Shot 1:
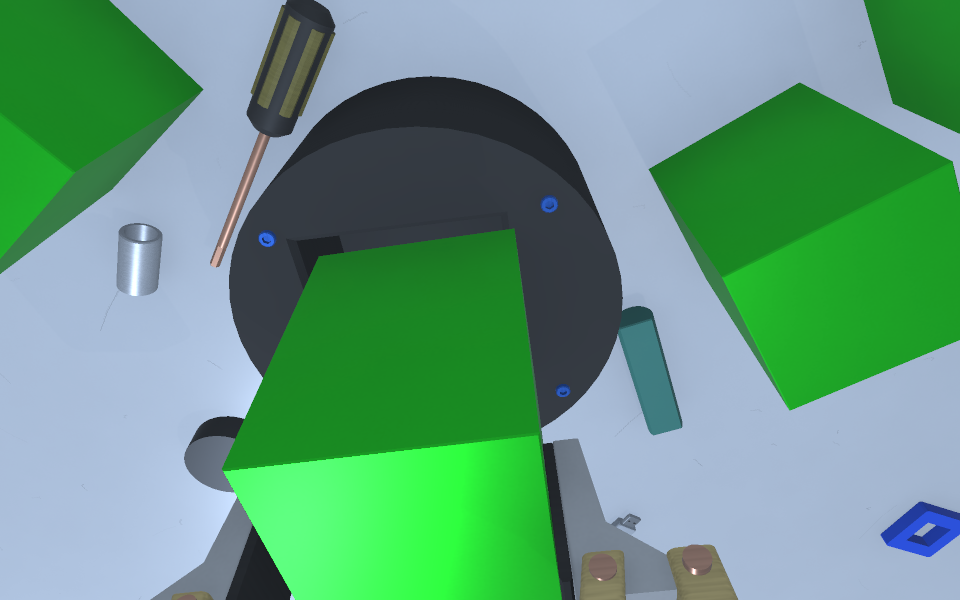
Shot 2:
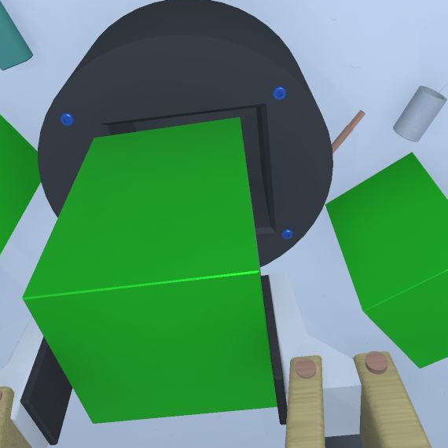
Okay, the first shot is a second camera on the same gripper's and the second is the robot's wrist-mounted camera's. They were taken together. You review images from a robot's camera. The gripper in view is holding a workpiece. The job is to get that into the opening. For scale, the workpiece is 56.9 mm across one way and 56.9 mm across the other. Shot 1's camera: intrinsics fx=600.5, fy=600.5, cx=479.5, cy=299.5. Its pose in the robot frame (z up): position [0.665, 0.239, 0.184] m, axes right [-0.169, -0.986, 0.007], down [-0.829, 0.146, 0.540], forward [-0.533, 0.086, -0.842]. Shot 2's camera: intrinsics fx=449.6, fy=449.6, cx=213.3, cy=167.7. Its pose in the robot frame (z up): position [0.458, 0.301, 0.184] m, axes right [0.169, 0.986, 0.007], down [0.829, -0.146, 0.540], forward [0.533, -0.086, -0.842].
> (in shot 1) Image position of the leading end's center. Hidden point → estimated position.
(434, 322)
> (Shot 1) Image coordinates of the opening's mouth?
(416, 317)
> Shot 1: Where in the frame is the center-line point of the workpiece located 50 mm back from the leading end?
(422, 441)
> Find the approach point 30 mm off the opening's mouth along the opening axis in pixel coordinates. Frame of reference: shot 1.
(407, 379)
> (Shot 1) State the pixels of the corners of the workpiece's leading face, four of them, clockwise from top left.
(319, 255), (514, 227), (535, 381), (368, 401)
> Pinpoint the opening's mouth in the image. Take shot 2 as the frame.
(195, 182)
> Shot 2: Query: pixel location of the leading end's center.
(180, 187)
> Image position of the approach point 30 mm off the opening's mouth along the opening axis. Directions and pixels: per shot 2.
(192, 228)
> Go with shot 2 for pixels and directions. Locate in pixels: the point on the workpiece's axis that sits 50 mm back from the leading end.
(171, 276)
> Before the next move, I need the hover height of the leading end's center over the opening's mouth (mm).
3.2 mm
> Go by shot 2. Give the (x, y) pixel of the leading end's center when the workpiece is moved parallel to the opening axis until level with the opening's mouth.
(180, 182)
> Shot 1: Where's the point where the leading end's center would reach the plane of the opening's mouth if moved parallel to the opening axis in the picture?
(435, 316)
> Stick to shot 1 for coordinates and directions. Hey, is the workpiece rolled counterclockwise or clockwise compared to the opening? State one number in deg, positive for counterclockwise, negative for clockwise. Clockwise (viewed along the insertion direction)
1
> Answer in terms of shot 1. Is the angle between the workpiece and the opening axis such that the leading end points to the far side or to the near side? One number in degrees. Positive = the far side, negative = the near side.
0
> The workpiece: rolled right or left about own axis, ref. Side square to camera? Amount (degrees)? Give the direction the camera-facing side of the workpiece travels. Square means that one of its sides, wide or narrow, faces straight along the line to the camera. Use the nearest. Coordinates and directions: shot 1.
left, 16 degrees
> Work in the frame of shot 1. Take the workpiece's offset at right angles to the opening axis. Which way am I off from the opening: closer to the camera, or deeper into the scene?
Closer to the camera.
